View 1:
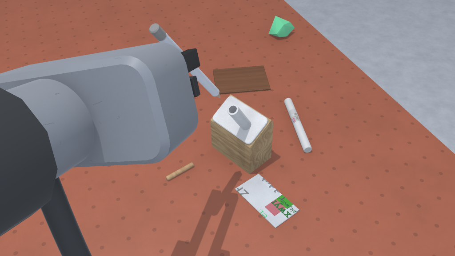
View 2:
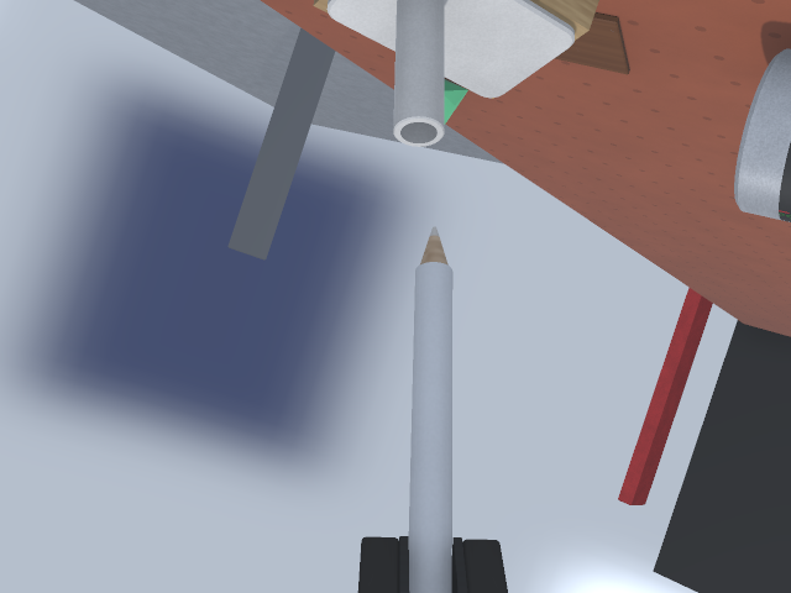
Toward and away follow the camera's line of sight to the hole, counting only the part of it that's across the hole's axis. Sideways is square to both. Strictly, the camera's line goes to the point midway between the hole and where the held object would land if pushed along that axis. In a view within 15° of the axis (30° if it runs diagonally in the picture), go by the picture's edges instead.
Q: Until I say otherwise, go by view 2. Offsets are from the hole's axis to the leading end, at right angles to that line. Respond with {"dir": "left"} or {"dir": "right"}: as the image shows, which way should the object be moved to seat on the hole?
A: {"dir": "left"}
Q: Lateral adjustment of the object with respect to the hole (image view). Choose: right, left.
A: Left
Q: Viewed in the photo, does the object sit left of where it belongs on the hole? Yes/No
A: No
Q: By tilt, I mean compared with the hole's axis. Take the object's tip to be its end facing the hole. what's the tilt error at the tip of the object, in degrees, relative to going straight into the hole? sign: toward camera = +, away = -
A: -3°
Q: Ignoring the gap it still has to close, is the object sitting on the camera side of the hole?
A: No
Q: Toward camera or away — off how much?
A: 2.3 mm away from the camera.
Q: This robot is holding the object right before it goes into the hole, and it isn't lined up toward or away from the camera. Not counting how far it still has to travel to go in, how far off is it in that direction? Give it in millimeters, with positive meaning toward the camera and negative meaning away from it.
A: -2.3 mm
